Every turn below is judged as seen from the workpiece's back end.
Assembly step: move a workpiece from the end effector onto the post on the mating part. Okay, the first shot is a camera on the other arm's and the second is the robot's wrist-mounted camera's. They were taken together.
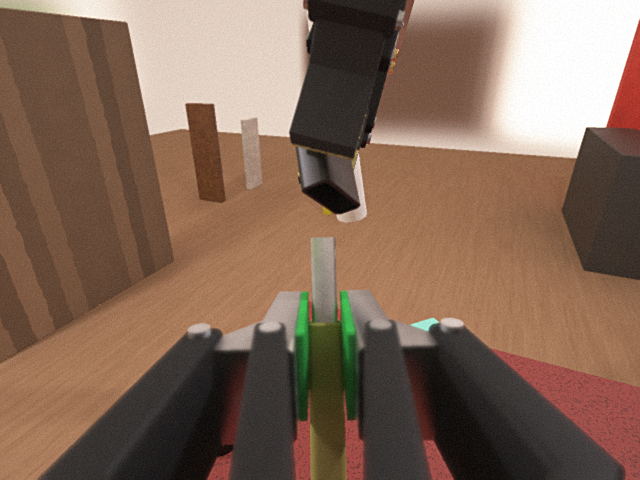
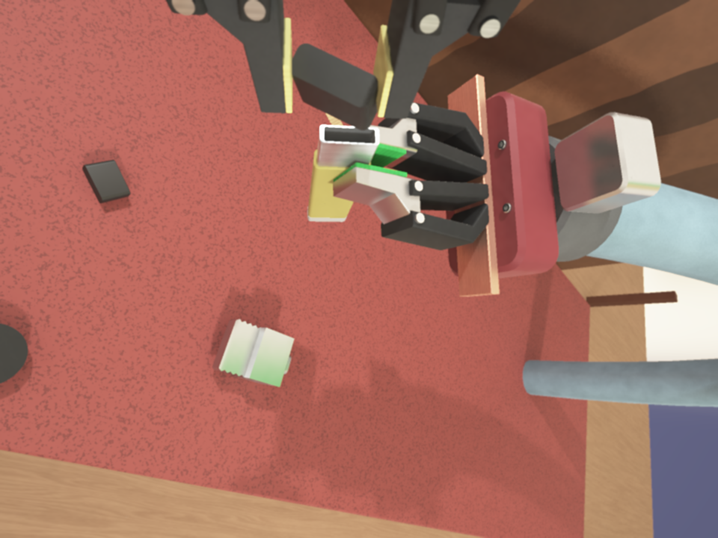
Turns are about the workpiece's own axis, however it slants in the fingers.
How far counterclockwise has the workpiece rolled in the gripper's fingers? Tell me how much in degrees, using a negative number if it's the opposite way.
-27
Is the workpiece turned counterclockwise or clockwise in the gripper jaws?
clockwise
